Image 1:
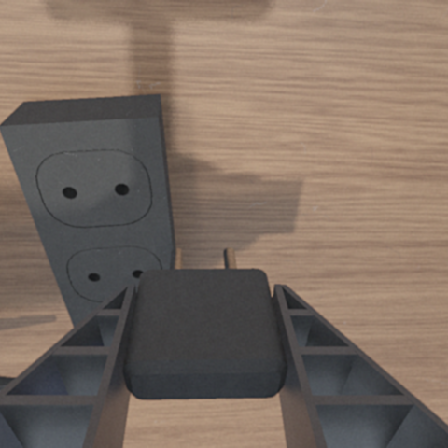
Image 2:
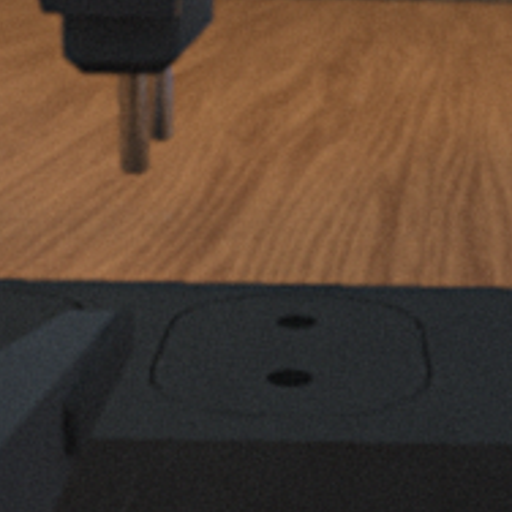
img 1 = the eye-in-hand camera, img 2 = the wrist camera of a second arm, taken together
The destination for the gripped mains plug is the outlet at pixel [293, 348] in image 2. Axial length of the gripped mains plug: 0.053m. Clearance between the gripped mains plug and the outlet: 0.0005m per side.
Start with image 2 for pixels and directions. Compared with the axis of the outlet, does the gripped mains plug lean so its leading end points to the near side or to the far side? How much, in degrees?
3° to the far side
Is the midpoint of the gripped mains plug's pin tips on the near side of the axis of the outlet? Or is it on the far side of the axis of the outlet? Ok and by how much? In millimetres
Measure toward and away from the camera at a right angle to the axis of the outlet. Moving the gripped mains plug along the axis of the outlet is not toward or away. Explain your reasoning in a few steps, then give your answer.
Image 2: leading end at (148, 154), outlet at (293, 348)
Image 1: leading end at (202, 251), outlet at (116, 275)
Let g be the gap along the axis, d the offset away from image 2's camera, and s the offset to the right in image 2
s ≈ -19.7 mm
In image 2 it looks 28.1 mm out along the axis: 0.94 g + 0.35 d + 0.02 s = 28.1
In image 1 it looks 29.2 mm across the axis (right is positive): 0.92 d + 0.39 s = 29.2
Solving: g = 15.4 mm, d = 40.1 mm
=> 40.1 mm to the far side
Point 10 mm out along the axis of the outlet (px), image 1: (113, 292)
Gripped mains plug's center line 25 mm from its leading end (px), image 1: (204, 303)
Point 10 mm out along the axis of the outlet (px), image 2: (295, 268)
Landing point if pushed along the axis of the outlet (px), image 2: (147, 256)
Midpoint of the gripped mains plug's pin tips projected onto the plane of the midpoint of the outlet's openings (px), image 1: (200, 226)
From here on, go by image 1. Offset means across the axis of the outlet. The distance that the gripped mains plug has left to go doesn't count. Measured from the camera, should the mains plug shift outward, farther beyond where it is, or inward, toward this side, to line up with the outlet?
Outward
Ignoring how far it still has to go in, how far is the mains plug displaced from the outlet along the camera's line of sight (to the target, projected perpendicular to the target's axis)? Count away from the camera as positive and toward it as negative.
-29.1 mm
